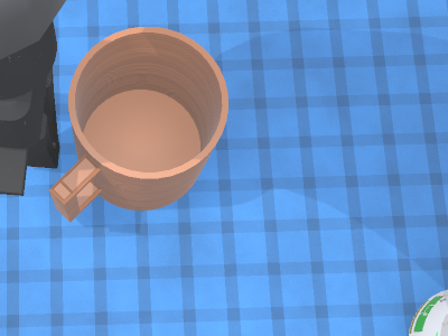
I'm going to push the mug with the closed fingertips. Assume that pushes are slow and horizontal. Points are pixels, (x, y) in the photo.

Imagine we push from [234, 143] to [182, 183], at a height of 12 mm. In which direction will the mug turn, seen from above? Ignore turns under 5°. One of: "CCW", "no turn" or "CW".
CW
